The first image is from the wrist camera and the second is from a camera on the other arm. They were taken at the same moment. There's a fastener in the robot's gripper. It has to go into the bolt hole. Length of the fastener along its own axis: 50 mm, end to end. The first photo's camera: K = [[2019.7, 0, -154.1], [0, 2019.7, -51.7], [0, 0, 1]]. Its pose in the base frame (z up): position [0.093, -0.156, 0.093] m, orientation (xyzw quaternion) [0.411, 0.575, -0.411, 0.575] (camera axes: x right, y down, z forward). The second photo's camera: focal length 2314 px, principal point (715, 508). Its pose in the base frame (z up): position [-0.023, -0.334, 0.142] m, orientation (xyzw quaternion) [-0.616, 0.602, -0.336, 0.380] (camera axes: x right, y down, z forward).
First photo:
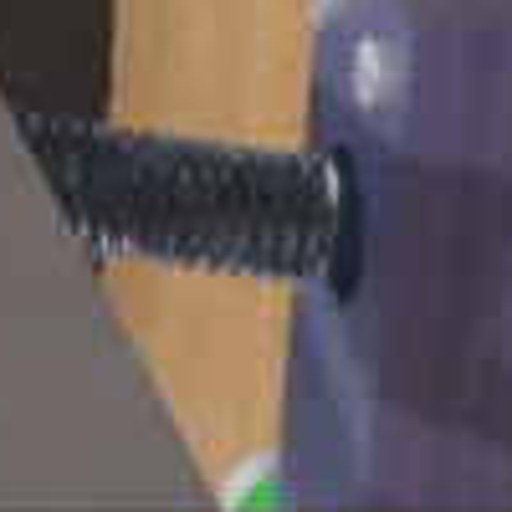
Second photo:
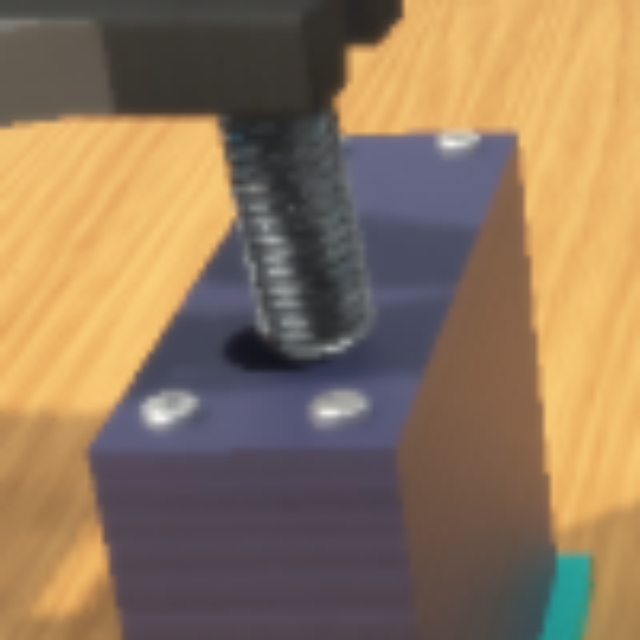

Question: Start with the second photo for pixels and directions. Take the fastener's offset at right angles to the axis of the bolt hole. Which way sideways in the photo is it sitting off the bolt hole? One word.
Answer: right
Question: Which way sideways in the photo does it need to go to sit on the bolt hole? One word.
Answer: left
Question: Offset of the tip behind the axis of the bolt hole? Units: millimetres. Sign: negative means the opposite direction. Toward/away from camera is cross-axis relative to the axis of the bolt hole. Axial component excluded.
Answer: +1
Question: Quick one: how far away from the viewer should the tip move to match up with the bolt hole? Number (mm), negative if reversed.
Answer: -1
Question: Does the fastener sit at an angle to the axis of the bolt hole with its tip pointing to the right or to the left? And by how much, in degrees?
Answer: 3 degrees right
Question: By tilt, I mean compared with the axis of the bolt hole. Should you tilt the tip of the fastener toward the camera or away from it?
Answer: toward
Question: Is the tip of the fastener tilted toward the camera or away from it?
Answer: away
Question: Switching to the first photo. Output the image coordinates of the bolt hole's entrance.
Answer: (342, 222)
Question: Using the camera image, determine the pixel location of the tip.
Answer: (320, 222)
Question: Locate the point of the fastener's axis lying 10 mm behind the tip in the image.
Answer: (184, 202)
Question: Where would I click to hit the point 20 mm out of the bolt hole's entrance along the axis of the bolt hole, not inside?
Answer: (58, 222)
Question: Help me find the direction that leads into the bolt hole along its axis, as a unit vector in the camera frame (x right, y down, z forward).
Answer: [1.00, 0.00, 0.00]
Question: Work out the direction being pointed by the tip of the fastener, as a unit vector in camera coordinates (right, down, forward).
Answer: [0.99, 0.15, 0.06]
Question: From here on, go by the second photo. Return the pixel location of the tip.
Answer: (319, 328)
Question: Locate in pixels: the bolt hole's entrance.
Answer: (288, 344)
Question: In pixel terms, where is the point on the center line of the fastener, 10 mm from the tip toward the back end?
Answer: (299, 229)
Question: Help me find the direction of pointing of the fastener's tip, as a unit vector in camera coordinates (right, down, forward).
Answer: [0.06, 0.79, 0.62]
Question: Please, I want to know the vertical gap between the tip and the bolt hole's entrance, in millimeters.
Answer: 1
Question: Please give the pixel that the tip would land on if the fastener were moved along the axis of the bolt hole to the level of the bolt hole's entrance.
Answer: (320, 337)
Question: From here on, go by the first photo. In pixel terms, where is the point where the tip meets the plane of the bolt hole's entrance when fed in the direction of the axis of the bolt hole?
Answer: (333, 222)
